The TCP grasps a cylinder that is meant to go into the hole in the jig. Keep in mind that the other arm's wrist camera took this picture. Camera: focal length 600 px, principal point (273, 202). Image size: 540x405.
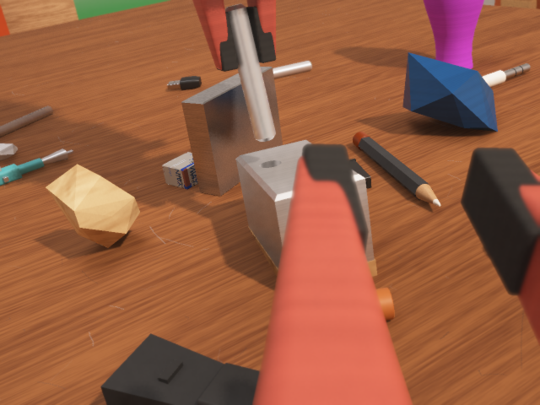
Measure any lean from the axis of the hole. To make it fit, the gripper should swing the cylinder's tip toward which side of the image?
Left
